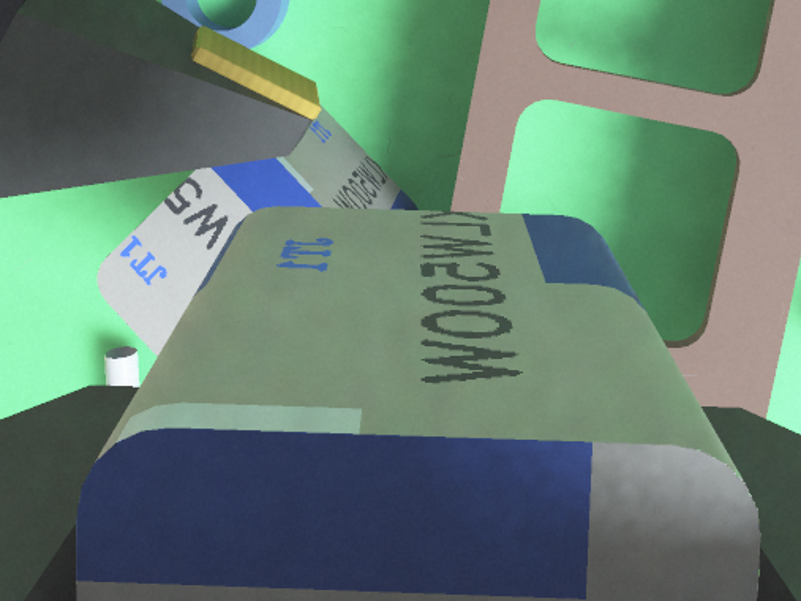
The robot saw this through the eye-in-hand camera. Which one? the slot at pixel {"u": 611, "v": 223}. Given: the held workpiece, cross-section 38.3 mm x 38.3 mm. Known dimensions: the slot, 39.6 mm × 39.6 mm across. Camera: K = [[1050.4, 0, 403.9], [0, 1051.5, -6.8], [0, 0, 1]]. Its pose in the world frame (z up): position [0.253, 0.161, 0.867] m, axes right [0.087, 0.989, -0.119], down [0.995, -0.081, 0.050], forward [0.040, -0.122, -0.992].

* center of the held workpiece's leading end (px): (413, 398)
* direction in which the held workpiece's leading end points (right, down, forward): [0.01, -0.07, 1.00]
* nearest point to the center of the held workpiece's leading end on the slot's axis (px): (679, 461)
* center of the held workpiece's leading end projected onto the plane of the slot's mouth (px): (466, 193)
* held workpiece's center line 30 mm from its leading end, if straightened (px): (367, 580)

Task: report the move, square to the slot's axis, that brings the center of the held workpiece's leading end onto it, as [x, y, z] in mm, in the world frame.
[7.0, 25.4, 0.0]

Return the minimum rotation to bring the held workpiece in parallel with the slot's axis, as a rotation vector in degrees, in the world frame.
[6, -2, 0]

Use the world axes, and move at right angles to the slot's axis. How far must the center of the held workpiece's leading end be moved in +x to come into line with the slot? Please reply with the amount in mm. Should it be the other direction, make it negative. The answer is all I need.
7.0

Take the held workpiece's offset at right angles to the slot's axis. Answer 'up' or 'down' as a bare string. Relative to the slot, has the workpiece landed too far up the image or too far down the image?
up

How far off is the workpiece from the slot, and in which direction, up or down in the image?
4.8 mm up

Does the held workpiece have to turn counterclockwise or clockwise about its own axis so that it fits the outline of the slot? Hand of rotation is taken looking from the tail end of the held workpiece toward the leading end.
clockwise

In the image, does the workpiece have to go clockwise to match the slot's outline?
Yes.

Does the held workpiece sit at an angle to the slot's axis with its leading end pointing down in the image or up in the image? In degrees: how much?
up, 1 degree

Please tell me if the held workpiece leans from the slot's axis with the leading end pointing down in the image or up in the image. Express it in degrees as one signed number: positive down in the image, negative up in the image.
-1

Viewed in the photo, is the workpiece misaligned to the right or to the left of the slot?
Left

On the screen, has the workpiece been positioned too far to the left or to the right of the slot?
It has been positioned too far to the left.

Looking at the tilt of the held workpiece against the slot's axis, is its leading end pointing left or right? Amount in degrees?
left, 6 degrees

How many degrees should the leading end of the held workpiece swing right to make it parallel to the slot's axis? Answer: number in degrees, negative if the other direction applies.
6
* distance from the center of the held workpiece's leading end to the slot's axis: 26.4 mm
